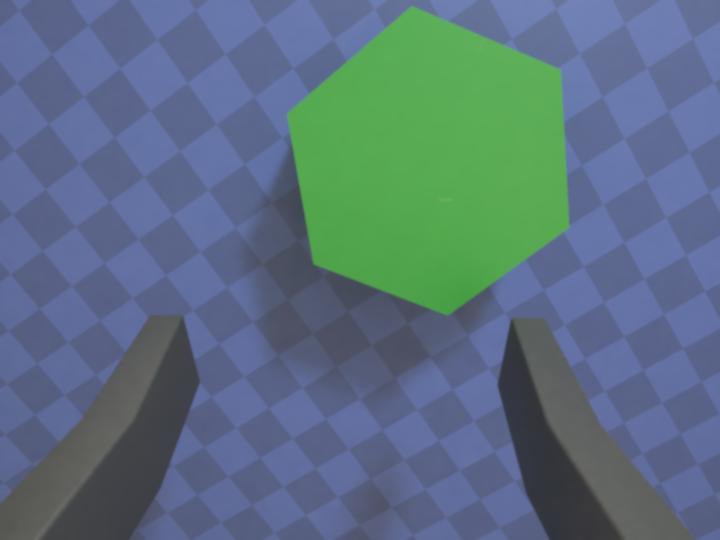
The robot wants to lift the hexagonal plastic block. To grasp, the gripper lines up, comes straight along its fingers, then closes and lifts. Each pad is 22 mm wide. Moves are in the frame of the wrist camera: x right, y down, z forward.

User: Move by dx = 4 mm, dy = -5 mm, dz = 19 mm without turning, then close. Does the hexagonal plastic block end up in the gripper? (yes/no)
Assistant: no
